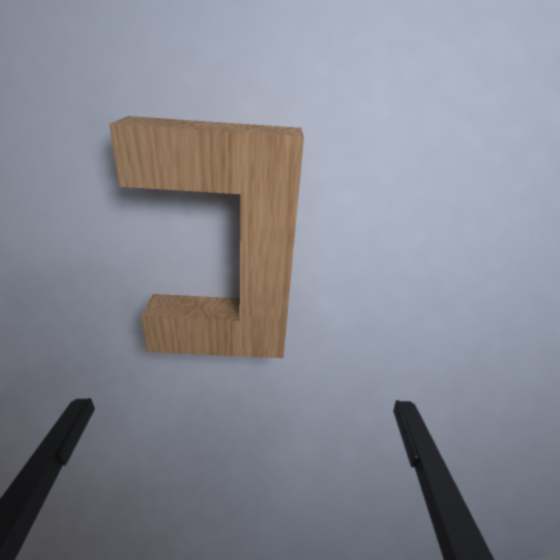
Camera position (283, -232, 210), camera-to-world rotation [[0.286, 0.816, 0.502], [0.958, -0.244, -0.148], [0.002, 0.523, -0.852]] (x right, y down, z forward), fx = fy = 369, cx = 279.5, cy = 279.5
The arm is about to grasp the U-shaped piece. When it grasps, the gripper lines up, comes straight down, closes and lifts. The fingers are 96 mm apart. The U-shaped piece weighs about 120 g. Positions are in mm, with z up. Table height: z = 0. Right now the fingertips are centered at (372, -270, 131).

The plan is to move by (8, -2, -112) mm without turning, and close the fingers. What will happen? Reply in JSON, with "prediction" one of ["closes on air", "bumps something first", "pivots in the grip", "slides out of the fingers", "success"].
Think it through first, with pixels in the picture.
Open fingertips: (178, 258) and (341, 260)
Their height above the table: 18 mm
Way in: clear.
The fingers overlap it by 7 mm from their tips.
Width at the pads: 30 mm
Once gripped, the pads press on it head-on.
Weight: about 120 g
Center of mass: (231, 253), 23 mm horizontally from the middle of where it's gripped
The pads can hold that.
Answer: {"prediction": "success"}
